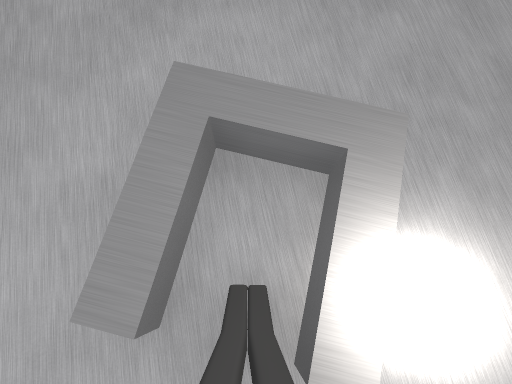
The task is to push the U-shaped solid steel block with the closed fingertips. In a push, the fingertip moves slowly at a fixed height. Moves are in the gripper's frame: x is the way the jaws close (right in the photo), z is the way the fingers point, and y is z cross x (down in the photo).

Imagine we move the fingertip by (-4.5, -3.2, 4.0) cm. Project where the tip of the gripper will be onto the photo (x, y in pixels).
(155, 183)

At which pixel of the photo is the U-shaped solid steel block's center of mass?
(262, 194)

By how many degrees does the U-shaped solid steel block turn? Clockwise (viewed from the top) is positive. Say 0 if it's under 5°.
20
